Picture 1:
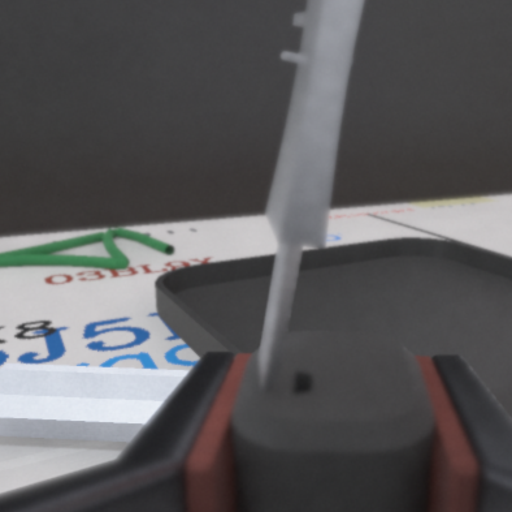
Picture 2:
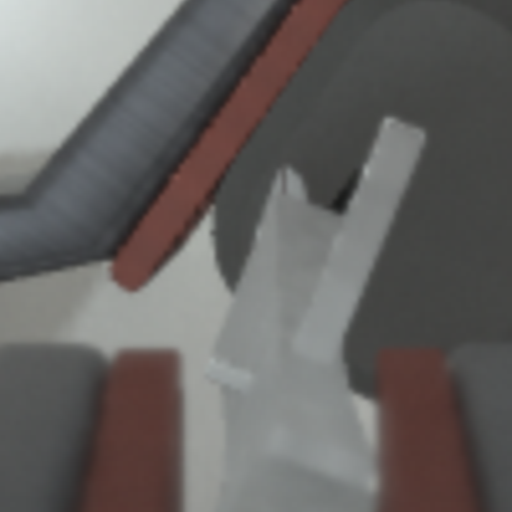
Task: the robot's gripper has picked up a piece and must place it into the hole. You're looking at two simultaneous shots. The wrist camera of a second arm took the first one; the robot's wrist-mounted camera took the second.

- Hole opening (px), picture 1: [303, 382]
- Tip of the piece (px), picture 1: [265, 387]
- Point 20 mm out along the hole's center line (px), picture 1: [302, 157]
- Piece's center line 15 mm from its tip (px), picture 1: [294, 223]
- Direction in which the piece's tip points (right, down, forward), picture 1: [-0.19, 0.94, 0.30]
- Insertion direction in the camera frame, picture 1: [-0.01, 0.96, 0.28]
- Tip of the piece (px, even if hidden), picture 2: [280, 192]
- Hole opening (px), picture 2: [349, 207]
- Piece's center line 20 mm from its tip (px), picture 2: [281, 328]
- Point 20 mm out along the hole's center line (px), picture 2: [301, 288]
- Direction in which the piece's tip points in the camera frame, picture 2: [0.01, -0.22, 0.97]
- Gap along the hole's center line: 0.2 mm
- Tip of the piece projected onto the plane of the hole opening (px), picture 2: [281, 191]
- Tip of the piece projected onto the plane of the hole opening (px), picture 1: [265, 389]
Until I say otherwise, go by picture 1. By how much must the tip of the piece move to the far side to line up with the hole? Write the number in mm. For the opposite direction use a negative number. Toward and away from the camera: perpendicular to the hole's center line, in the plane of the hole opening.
1.1
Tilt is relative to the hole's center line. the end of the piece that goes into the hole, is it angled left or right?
left
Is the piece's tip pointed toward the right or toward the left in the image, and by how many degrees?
Toward the left, 10°
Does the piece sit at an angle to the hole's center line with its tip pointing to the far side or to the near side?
Far side
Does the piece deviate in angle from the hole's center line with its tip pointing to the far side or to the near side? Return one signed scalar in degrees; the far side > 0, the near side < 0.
2
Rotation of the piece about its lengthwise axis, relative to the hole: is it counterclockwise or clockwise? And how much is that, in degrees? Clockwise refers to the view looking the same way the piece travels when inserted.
13° counterclockwise
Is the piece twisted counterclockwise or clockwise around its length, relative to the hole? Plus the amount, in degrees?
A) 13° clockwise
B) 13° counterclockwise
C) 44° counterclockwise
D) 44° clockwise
B
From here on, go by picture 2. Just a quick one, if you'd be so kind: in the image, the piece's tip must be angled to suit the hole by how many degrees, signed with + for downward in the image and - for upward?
+7°
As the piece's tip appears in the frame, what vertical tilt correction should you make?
Tip tilted down
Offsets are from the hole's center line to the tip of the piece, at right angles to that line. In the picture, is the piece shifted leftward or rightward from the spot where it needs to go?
It's shifted leftward.
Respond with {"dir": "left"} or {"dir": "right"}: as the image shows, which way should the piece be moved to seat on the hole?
{"dir": "right"}
